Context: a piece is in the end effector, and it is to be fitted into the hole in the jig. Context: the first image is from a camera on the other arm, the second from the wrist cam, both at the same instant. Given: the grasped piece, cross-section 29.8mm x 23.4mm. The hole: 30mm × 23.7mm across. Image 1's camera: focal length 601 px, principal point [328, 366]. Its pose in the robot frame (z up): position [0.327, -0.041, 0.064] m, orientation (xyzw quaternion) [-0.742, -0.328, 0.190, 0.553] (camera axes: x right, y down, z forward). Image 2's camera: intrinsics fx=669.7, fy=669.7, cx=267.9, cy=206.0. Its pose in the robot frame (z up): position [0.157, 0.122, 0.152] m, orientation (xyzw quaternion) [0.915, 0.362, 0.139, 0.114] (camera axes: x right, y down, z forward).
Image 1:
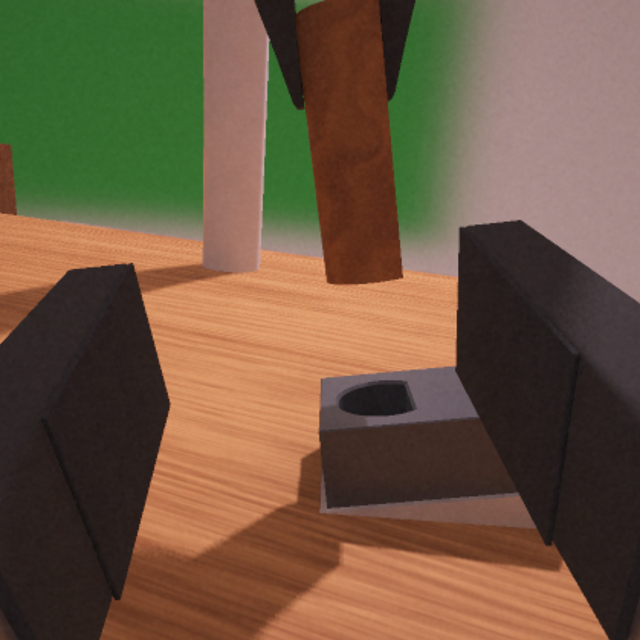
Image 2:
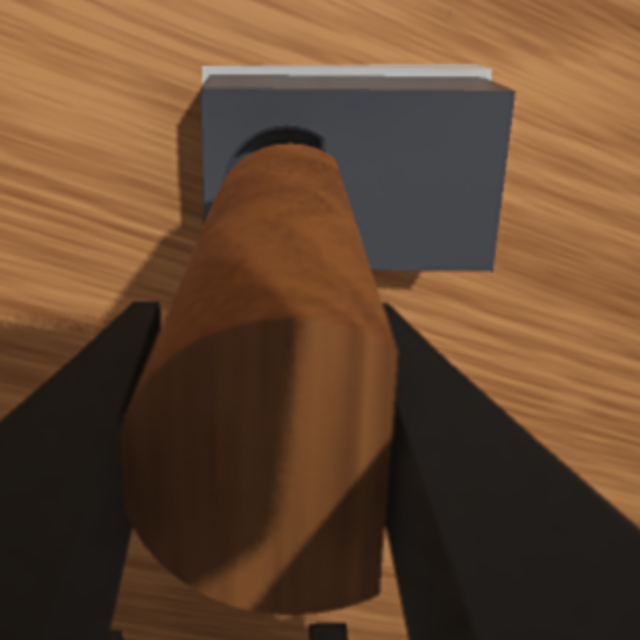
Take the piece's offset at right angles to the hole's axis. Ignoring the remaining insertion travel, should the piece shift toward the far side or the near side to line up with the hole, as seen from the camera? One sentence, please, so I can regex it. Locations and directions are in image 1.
It should shift toward the near side.
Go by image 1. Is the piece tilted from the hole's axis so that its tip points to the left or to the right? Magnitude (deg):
right, 2 degrees
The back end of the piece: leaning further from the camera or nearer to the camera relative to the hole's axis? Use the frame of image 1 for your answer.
further
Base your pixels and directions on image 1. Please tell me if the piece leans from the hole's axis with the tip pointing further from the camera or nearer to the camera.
nearer
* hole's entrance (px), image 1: [382, 397]
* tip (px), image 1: [372, 276]
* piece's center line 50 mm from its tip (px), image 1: [355, 109]
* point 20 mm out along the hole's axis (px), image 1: [378, 339]
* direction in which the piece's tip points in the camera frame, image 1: [0.12, 0.95, 0.27]
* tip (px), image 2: [289, 219]
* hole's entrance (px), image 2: [285, 187]
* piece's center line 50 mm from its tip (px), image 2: [289, 337]
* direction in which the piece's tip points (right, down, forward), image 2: [0.03, -0.27, 0.96]
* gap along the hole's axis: 39.7 mm
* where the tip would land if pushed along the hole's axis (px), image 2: [285, 166]
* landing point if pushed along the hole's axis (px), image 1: [381, 391]
